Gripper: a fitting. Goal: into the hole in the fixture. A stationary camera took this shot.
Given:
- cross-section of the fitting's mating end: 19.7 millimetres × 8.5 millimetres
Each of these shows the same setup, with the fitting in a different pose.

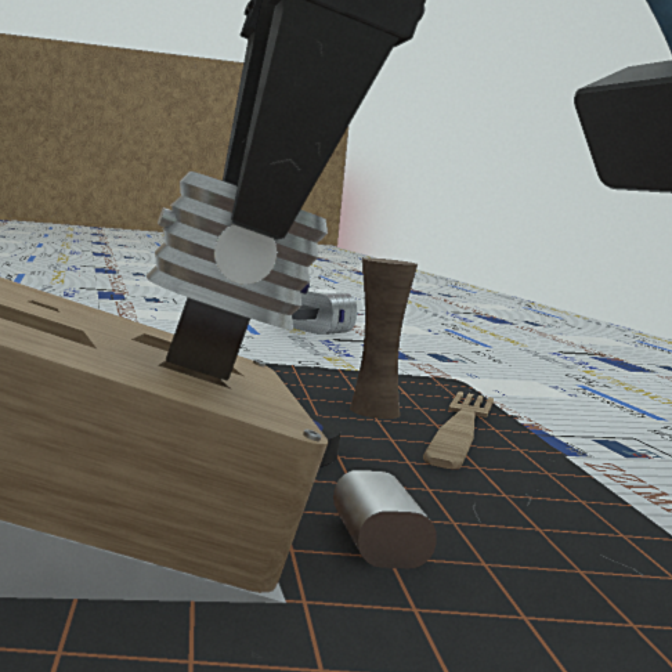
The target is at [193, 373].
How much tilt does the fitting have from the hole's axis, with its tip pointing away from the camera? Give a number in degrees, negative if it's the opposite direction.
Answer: 0.0

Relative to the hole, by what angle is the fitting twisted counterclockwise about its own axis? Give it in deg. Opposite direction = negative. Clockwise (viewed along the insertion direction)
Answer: 0.0
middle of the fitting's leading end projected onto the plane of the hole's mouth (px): [193, 373]
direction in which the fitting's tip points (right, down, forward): [-0.33, 0.94, 0.01]

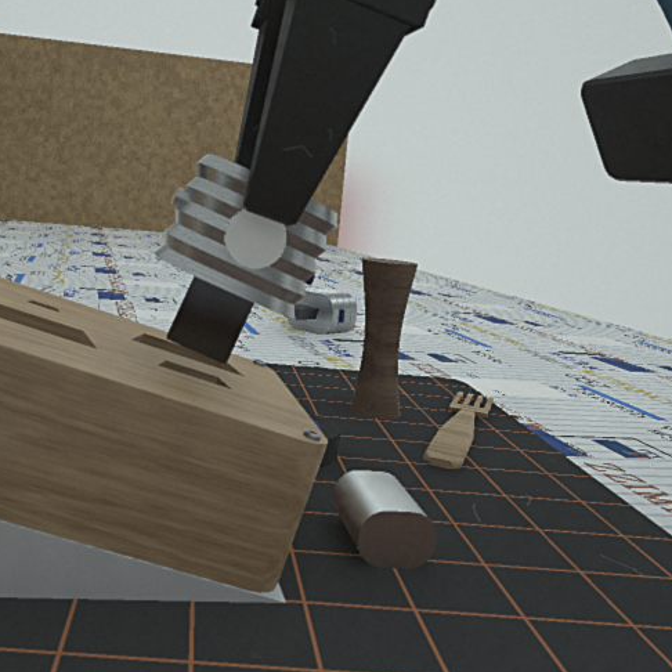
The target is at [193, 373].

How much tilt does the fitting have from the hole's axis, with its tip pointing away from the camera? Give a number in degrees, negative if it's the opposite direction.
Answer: -0.8

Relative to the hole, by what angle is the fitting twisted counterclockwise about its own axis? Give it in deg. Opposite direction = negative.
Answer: 0.0
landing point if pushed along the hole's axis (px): [187, 369]
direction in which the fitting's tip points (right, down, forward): [-0.42, 0.91, 0.00]

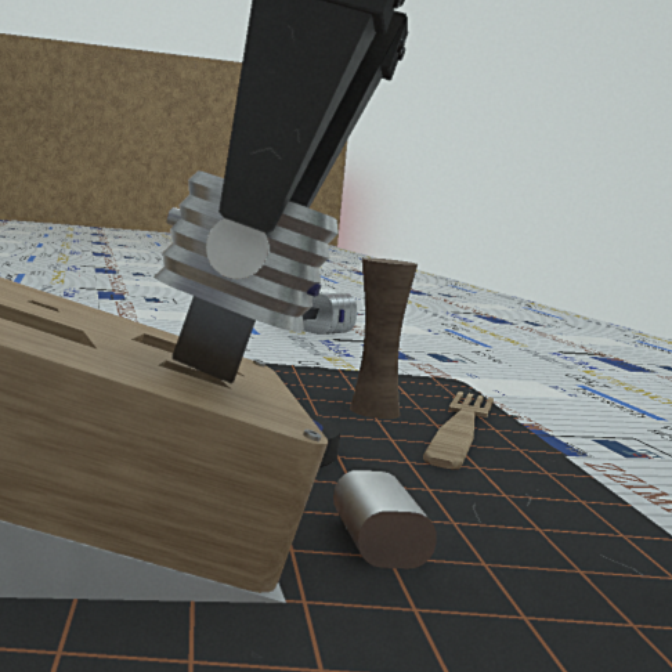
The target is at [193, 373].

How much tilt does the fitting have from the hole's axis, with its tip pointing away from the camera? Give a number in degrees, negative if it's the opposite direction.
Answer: 0.6

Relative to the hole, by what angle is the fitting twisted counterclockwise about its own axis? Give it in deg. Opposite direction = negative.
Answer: -21.9
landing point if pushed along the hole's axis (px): [202, 378]
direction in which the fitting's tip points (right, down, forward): [-0.34, 0.94, 0.02]

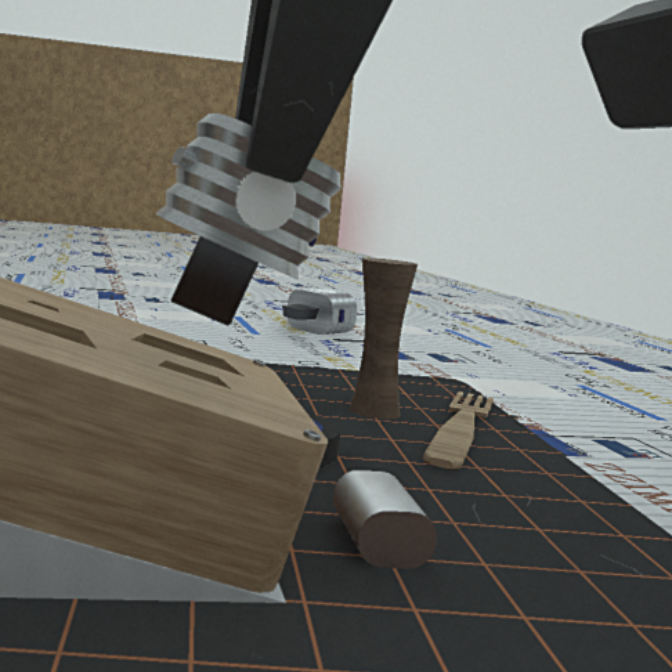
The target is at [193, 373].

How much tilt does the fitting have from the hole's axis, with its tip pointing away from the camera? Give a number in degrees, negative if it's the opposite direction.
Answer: -1.3

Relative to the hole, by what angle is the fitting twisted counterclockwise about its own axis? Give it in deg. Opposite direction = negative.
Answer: 8.4
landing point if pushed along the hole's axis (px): [176, 367]
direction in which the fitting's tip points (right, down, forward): [-0.42, 0.91, -0.01]

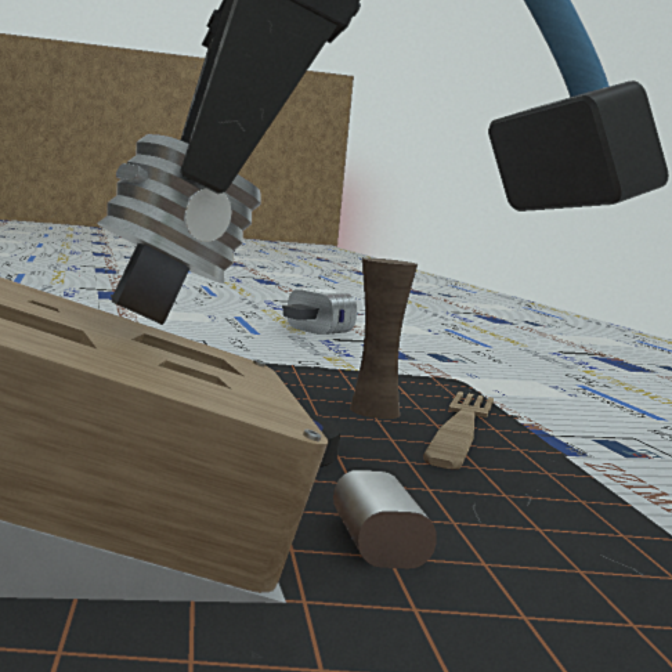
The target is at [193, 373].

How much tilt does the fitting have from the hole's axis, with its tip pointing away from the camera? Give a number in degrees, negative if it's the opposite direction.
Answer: -8.4

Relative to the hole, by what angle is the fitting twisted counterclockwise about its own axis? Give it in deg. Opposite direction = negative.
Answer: 27.7
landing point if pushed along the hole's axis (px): [126, 333]
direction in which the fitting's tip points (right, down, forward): [-0.41, 0.90, -0.14]

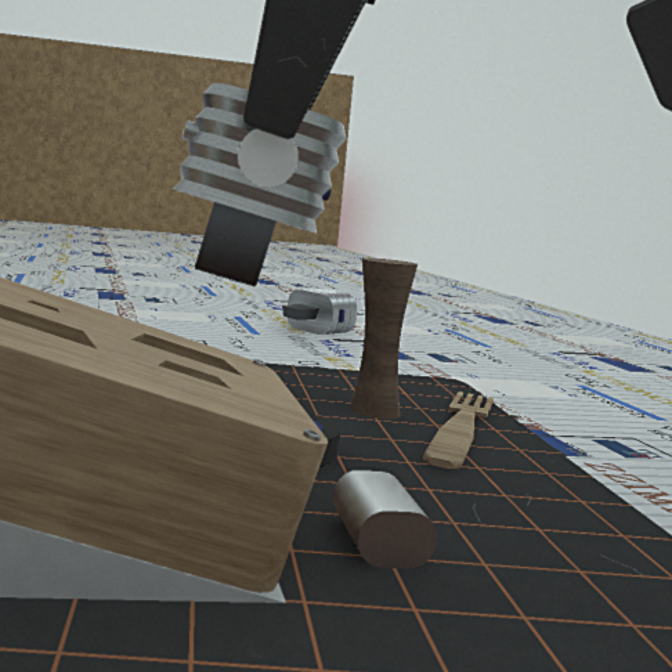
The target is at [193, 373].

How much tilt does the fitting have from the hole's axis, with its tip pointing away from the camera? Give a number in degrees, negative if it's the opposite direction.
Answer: 0.4

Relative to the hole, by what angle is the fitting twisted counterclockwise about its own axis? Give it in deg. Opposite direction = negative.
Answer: -0.9
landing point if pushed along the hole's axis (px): [191, 366]
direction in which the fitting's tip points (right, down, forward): [-0.29, 0.96, 0.01]

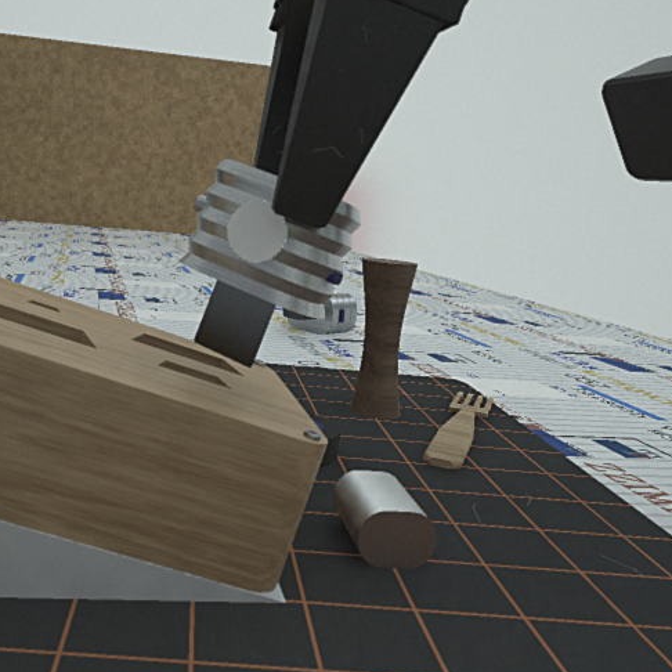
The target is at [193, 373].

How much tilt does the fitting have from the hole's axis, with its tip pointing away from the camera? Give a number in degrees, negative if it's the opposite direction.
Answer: 0.4

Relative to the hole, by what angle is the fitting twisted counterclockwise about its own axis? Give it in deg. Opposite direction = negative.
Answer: -28.6
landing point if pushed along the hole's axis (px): [217, 380]
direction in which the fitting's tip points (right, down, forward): [-0.36, 0.93, 0.02]

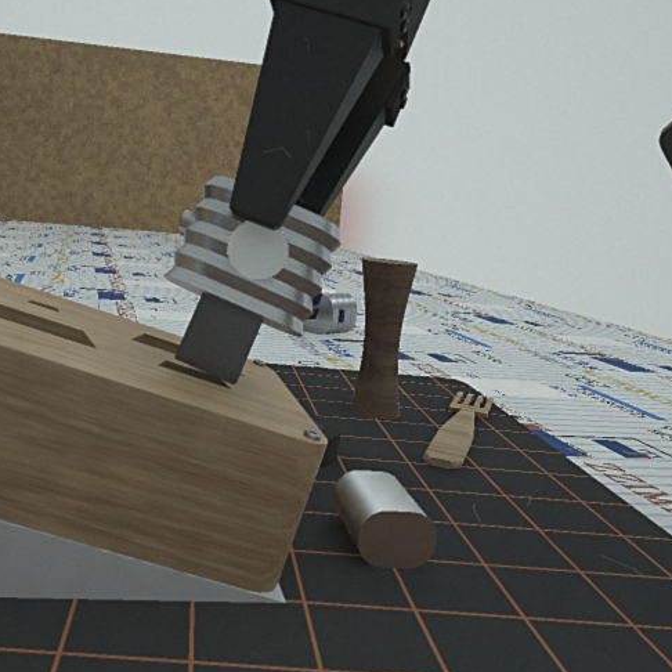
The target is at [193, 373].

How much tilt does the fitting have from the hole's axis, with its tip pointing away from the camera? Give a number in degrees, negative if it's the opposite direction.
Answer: -10.0

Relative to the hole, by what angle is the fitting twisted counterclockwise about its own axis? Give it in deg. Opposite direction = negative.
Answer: -9.7
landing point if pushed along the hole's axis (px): [202, 375]
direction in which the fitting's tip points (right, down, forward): [-0.40, 0.90, -0.16]
